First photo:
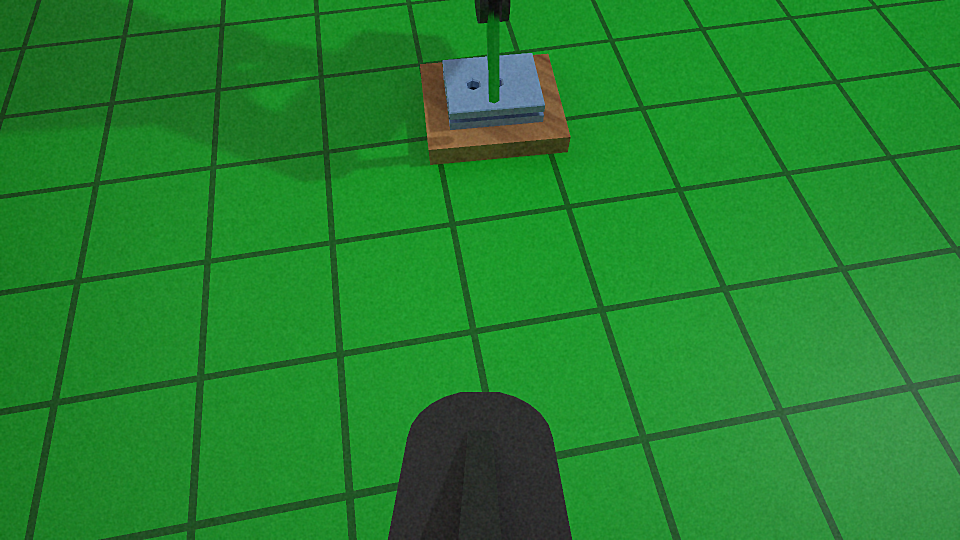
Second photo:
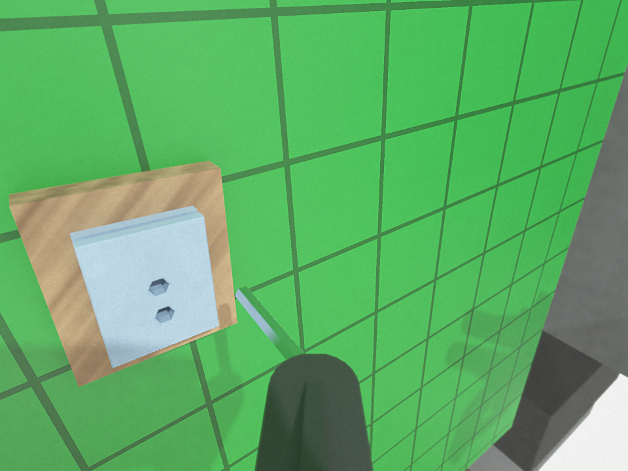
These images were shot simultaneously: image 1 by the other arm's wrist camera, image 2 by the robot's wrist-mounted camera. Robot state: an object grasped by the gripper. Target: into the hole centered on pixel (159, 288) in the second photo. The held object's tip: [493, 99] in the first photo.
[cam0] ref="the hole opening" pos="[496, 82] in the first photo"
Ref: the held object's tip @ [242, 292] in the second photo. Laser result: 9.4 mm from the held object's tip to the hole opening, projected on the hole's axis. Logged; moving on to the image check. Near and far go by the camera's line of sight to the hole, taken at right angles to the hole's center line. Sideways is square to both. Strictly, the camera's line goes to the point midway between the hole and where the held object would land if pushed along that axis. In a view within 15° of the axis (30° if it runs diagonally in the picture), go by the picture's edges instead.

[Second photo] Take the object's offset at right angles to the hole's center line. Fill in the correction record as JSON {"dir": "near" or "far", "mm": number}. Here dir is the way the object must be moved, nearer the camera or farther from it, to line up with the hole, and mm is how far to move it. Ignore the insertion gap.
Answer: {"dir": "near", "mm": 10.8}
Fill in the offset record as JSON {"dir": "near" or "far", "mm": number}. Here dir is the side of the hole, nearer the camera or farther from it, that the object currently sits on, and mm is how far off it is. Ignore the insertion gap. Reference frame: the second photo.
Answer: {"dir": "far", "mm": 10.8}
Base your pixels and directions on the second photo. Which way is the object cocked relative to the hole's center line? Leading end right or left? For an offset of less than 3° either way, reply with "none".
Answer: none
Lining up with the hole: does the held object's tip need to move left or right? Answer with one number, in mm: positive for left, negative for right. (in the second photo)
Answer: 16.8
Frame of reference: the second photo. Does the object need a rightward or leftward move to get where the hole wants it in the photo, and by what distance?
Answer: Leftward, 16.8 mm
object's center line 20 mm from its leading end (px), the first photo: [493, 55]
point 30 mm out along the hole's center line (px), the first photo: [498, 16]
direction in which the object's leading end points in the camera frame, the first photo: [0.03, 0.51, 0.86]
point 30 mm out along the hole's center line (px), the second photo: [198, 355]
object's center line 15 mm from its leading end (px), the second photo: [267, 322]
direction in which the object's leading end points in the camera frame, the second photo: [-0.56, -0.41, 0.72]
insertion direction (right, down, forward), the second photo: [-0.57, -0.38, 0.73]
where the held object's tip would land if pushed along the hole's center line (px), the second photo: [228, 277]
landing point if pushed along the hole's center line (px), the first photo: [493, 118]
